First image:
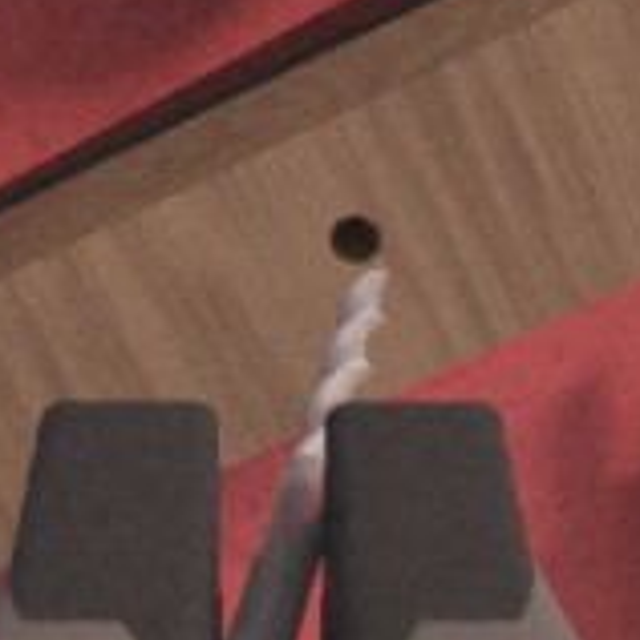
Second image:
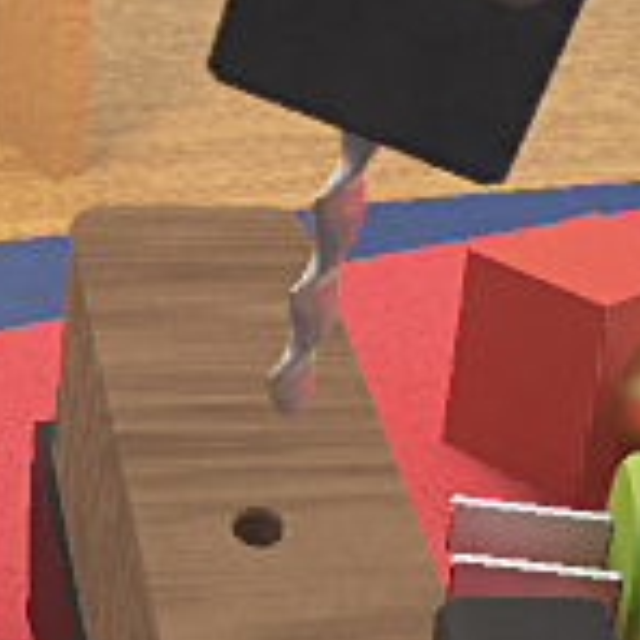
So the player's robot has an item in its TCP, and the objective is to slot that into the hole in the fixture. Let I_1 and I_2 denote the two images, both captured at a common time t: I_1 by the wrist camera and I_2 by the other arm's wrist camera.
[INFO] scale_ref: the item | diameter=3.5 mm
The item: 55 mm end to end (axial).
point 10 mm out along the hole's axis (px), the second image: (276, 426)
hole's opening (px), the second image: (258, 526)
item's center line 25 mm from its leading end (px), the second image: (353, 150)
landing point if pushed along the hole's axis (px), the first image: (363, 242)
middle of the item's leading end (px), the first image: (370, 286)
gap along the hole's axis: 12 mm
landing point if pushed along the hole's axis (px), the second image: (262, 521)
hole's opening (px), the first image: (354, 241)
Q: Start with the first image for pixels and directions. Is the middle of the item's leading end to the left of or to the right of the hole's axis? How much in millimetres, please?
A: right, 1 mm
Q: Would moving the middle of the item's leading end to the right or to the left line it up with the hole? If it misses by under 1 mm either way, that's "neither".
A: neither
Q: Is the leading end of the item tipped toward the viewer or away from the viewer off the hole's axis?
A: toward
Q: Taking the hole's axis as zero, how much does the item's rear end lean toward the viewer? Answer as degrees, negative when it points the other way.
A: -3
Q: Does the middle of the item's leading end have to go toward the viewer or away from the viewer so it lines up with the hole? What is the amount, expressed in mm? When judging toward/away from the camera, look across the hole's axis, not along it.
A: 0 mm
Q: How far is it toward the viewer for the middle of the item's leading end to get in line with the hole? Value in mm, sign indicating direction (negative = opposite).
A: 0
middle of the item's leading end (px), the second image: (283, 404)
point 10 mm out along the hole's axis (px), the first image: (360, 278)
